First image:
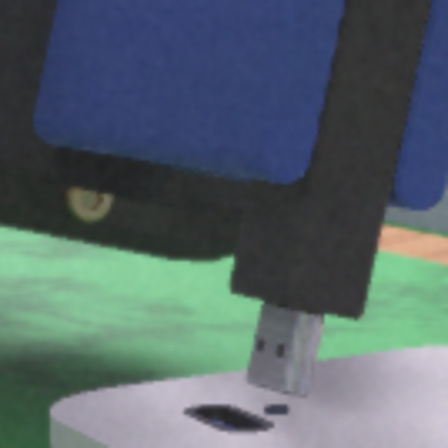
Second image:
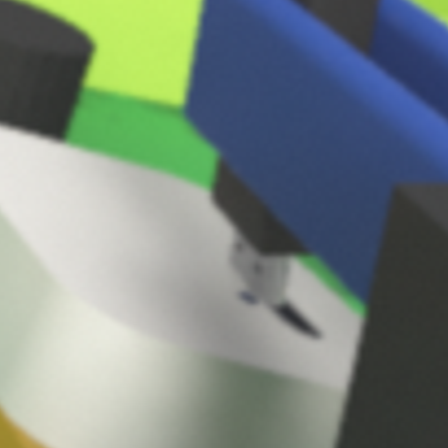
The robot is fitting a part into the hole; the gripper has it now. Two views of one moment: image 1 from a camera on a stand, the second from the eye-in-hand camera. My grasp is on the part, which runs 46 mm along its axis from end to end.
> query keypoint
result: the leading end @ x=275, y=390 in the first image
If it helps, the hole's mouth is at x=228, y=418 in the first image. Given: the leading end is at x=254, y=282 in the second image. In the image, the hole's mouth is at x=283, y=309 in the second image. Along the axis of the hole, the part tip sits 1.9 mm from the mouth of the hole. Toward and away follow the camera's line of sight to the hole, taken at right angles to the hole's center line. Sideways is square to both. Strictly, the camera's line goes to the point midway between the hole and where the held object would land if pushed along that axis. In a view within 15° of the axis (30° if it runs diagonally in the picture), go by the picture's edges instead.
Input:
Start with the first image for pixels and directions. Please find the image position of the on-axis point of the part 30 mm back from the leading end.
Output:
x=352, y=30
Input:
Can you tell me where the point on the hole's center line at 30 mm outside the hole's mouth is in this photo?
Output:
x=212, y=56
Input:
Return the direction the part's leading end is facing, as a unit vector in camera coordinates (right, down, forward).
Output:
[-0.20, 0.98, 0.04]
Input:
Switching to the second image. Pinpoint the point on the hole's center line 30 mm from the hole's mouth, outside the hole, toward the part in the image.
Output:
x=402, y=68
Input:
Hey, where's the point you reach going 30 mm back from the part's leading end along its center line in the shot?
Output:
x=302, y=38
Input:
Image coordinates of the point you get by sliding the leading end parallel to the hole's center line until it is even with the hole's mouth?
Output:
x=247, y=297
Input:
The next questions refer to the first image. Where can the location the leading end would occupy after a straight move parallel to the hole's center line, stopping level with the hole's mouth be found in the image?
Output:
x=276, y=413
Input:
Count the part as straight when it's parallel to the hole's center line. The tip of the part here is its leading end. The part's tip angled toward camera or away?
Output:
toward
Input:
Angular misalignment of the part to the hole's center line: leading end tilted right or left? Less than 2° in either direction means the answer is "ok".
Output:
Left
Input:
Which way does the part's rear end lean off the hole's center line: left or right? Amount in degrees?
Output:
Right, 13.9°
